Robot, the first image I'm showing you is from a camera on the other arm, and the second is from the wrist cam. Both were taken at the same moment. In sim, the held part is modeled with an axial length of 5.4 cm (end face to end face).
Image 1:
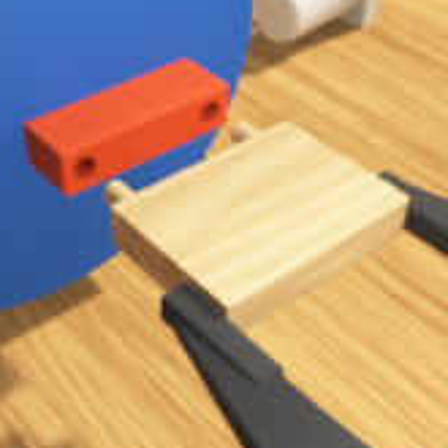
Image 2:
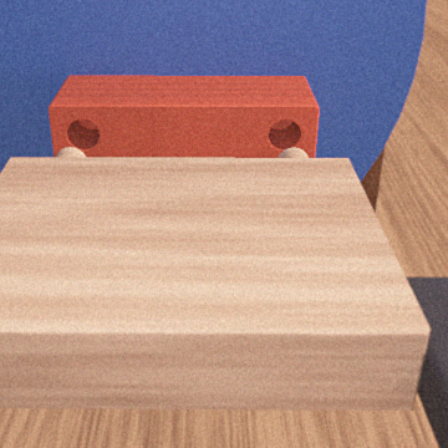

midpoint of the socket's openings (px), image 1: (150, 139)
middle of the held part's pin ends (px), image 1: (177, 159)
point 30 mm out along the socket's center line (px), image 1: (220, 192)
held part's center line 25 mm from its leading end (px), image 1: (238, 205)
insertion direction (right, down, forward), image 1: [-0.63, -0.55, 0.55]
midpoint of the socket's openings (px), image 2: (183, 135)
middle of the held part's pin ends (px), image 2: (182, 160)
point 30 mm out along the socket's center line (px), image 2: (178, 208)
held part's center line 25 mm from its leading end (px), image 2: (176, 231)
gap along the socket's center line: 11.9 mm
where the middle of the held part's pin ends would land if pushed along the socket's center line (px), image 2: (183, 135)
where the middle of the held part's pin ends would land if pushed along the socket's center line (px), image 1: (150, 139)
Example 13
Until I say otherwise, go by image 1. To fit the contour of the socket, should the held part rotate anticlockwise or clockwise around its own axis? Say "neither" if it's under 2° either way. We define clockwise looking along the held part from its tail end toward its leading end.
neither
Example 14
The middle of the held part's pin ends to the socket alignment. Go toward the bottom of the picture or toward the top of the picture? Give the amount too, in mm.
0.0 mm
